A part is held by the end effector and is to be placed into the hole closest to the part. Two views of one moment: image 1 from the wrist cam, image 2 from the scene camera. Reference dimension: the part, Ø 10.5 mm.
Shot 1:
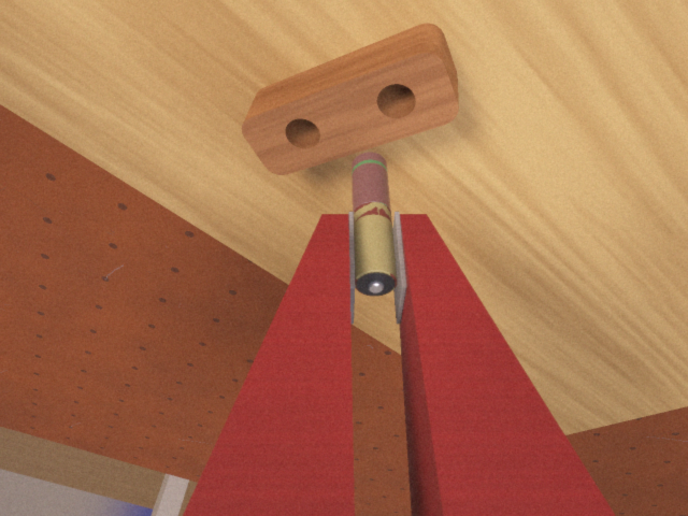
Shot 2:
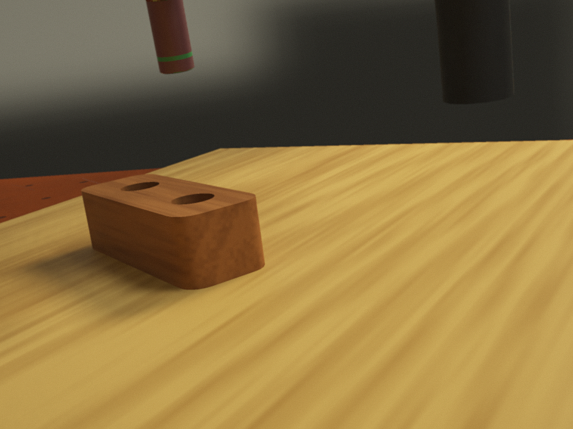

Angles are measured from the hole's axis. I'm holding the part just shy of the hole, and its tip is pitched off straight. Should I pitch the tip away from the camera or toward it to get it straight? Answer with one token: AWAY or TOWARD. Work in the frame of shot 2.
TOWARD

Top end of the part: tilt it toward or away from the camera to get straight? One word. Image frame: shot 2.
away

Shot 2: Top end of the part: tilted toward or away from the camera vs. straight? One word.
toward

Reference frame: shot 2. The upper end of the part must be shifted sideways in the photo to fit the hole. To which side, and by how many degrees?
Right, 1.6°

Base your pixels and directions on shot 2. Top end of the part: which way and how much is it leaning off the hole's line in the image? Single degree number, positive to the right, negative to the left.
-1.6°

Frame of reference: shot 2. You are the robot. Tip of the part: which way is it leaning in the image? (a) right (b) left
a

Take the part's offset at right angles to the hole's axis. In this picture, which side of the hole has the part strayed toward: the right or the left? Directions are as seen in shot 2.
It has strayed toward the right.

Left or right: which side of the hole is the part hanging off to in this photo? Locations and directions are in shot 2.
right

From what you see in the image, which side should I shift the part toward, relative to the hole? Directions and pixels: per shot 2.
The left

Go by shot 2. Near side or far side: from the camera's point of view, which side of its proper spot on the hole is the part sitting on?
Far side

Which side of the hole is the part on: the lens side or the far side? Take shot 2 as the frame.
the far side
